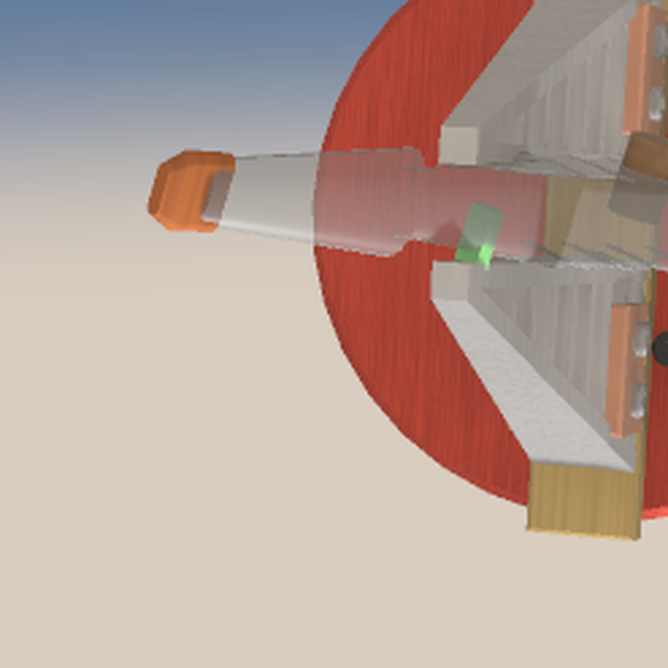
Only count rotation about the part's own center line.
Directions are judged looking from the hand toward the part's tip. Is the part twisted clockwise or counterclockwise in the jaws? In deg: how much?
18° counterclockwise

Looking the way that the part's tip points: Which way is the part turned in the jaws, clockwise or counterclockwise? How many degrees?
18° counterclockwise
